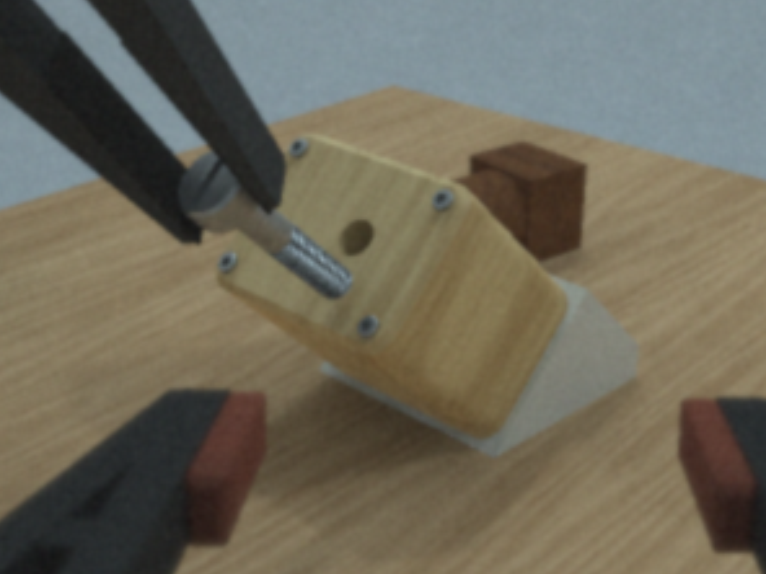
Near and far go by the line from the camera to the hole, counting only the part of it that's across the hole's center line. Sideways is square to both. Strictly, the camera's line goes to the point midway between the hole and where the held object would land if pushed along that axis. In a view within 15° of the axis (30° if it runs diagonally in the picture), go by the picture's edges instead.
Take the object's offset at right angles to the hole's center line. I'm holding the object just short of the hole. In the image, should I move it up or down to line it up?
up
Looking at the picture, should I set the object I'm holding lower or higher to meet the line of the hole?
higher
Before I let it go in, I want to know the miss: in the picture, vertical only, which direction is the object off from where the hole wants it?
Down
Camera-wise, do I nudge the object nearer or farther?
farther
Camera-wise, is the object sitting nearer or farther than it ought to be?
nearer
